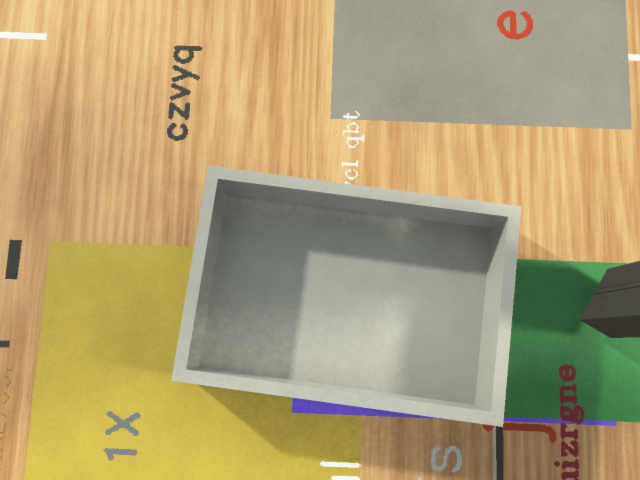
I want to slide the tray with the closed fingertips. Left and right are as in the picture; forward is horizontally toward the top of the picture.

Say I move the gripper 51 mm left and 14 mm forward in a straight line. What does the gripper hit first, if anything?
The tray
